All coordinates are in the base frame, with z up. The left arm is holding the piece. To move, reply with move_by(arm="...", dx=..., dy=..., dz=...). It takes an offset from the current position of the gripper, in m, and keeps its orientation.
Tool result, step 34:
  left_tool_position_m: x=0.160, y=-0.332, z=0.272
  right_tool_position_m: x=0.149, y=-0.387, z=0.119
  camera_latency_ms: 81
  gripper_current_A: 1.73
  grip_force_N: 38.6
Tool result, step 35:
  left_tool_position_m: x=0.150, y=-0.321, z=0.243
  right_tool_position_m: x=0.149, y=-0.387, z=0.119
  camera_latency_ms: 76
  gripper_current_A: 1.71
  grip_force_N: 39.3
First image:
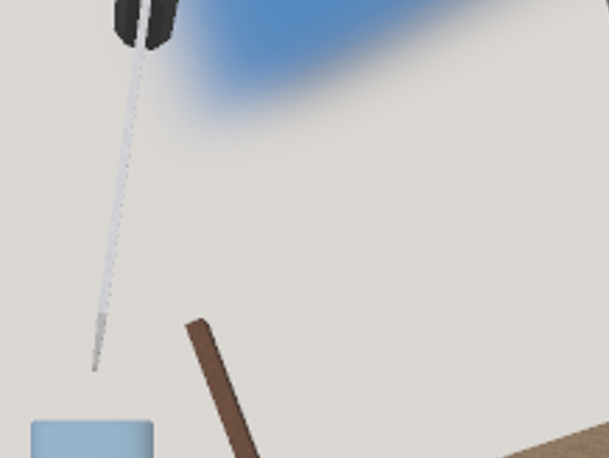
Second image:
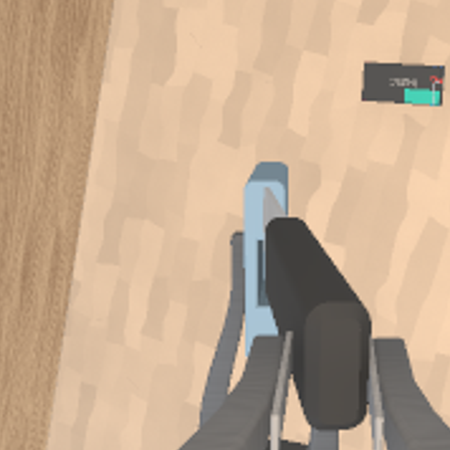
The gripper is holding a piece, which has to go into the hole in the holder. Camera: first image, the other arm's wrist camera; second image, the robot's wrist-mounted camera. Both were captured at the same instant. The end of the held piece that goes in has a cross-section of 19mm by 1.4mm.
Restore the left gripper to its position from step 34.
move_by(arm="left", dx=0.010, dy=-0.011, dz=0.029)

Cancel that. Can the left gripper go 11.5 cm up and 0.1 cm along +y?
move_by(arm="left", dx=0.000, dy=0.001, dz=0.115)
